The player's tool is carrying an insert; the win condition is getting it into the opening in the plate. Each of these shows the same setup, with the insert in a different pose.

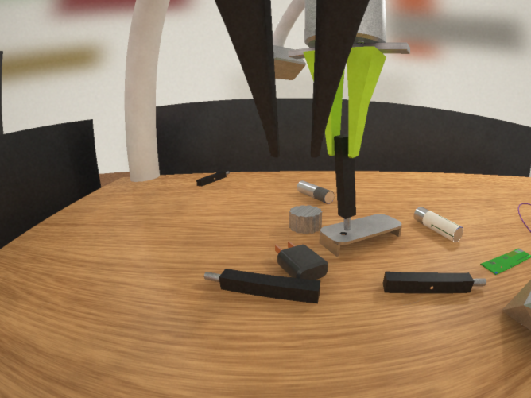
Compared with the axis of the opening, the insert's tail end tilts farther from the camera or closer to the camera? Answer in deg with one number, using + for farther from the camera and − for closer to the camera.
-5.8

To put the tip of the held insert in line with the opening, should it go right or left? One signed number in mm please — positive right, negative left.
-3

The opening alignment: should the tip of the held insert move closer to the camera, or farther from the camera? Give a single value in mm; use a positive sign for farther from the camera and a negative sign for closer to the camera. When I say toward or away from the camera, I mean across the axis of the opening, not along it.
-3

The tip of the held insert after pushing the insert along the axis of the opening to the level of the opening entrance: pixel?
(347, 232)

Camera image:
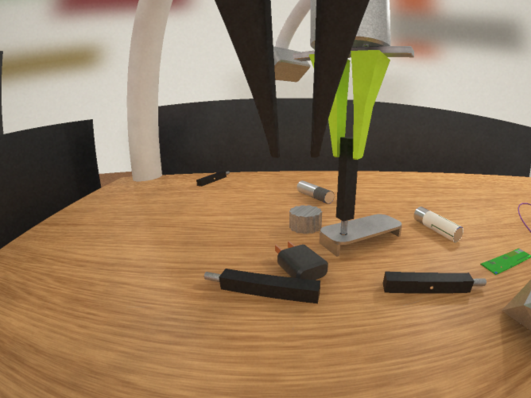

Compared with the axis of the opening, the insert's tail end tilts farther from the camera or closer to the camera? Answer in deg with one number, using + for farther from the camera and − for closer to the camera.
0.0

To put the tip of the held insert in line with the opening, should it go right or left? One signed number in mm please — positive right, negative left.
0

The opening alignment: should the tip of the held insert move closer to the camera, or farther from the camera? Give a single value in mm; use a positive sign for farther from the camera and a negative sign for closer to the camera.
0

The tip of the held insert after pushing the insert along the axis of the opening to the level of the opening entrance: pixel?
(343, 233)

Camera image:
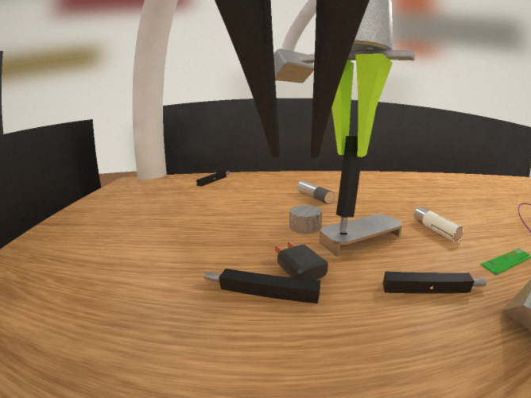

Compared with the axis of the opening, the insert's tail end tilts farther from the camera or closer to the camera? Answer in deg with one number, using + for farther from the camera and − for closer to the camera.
10.6

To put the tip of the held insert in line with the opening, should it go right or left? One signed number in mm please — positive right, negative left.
1

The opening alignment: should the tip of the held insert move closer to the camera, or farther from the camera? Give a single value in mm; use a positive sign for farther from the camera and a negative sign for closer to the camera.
0

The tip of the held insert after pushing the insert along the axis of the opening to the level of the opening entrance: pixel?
(342, 233)

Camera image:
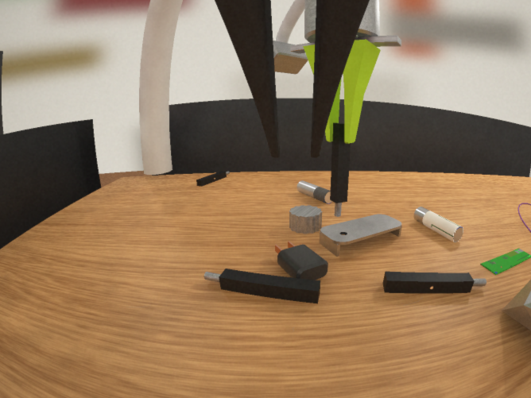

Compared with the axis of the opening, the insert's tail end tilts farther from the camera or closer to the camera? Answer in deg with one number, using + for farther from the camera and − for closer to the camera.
0.0

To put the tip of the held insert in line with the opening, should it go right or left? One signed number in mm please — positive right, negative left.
7

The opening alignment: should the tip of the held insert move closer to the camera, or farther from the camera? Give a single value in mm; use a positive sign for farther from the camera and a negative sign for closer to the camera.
-14

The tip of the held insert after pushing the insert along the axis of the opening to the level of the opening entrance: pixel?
(336, 226)
